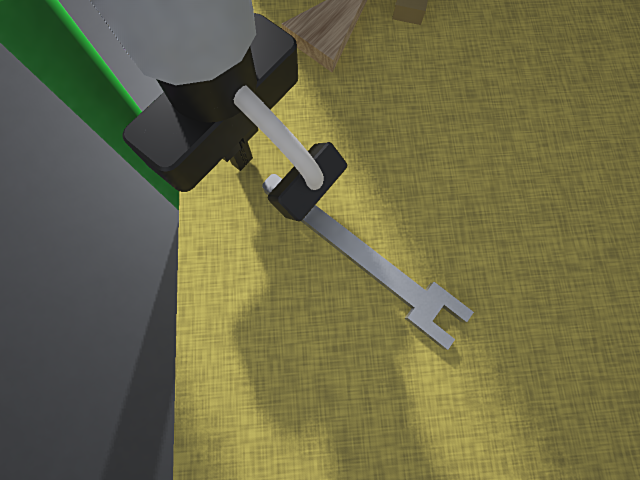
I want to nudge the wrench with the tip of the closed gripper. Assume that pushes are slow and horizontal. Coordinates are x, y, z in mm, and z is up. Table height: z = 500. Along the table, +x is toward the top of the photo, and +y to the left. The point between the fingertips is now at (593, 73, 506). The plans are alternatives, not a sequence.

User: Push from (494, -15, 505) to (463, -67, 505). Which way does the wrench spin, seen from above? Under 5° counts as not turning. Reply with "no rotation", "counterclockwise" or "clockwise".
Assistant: no rotation

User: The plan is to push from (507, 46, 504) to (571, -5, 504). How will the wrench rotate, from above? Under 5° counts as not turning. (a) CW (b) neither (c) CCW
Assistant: a

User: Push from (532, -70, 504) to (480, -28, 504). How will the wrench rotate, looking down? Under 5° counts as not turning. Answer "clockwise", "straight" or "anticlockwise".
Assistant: anticlockwise
